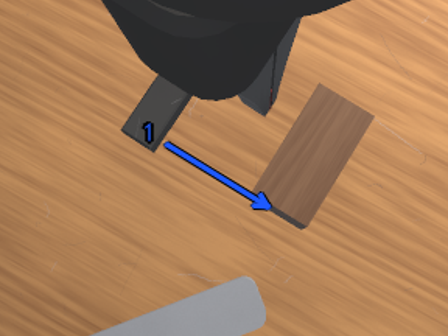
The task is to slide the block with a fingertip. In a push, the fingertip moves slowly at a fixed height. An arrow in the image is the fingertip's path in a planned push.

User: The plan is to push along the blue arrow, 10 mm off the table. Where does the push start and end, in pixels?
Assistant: From [167, 144] to [267, 206]

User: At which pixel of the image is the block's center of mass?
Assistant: [309, 161]

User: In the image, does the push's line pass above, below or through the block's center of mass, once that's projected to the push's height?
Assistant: Below it

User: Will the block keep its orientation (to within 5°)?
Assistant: No
